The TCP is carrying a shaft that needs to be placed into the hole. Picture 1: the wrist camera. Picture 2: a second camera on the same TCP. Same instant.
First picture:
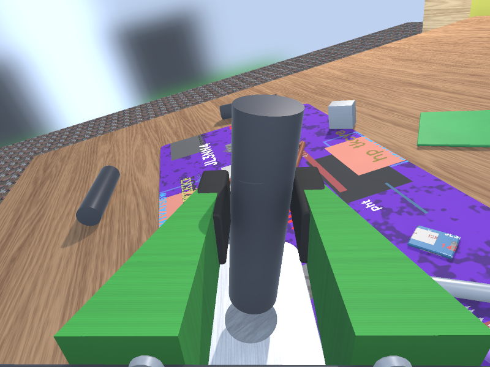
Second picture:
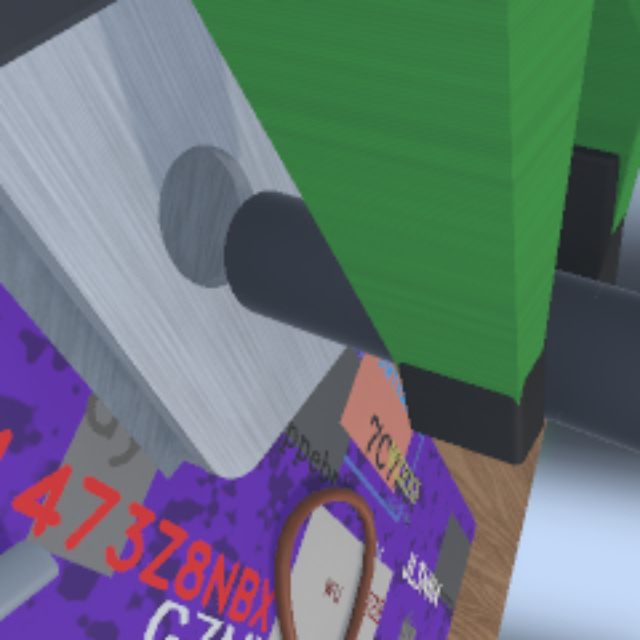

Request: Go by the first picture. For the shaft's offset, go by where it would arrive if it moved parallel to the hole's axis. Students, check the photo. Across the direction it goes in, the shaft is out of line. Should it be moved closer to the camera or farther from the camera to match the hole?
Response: Closer
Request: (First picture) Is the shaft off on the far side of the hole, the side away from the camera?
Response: Yes
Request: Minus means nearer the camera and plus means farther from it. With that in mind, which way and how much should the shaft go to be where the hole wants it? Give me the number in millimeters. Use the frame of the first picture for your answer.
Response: -3.6 mm
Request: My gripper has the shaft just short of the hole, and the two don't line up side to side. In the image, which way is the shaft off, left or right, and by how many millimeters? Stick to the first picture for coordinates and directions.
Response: Right, 1.7 mm
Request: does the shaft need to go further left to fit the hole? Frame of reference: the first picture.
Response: yes
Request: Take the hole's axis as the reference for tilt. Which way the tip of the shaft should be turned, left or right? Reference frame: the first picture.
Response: It should be turned to the right.
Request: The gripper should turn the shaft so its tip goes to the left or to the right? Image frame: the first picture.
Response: So the tip goes to the right.
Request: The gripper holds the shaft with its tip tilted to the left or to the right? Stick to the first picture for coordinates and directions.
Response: The tip is tilted to the left.
